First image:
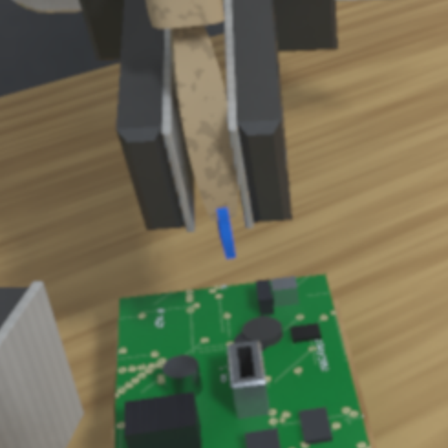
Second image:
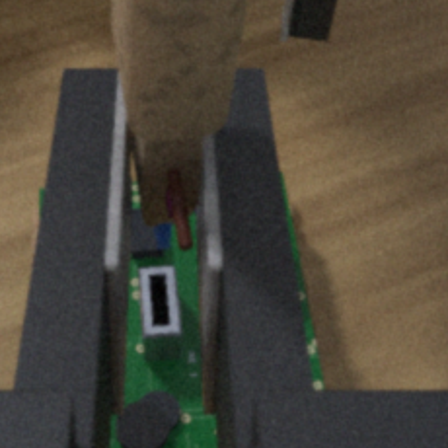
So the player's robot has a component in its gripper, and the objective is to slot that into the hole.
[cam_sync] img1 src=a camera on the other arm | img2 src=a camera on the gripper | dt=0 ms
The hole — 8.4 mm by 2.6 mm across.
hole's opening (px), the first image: [245, 361]
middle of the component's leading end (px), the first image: [228, 250]
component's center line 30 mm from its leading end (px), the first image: [191, 49]
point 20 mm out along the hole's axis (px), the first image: [230, 261]
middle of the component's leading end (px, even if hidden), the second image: [158, 224]
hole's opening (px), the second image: [159, 299]
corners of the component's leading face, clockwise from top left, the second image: [149, 202], [160, 200], [168, 247], [157, 248]
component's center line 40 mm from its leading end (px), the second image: [171, 30]
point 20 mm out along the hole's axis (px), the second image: [157, 218]
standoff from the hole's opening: 20.9 mm
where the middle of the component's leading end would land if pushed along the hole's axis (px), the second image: [160, 309]
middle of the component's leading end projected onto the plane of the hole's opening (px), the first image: [244, 356]
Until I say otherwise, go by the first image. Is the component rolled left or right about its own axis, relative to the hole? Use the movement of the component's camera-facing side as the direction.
right
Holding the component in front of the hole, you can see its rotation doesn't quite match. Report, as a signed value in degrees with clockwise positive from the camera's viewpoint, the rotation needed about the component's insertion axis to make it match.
+4 degrees
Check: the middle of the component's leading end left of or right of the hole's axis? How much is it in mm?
0.0 mm
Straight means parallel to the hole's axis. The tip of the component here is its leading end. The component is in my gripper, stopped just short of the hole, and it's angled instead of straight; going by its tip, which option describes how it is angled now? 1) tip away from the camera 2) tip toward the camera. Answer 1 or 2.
2
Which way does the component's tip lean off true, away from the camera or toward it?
Toward
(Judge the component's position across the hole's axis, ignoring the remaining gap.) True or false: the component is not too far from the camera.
False
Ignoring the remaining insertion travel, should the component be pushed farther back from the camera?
No.
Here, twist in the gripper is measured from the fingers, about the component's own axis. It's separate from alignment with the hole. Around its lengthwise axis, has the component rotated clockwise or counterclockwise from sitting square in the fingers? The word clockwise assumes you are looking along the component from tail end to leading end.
counterclockwise
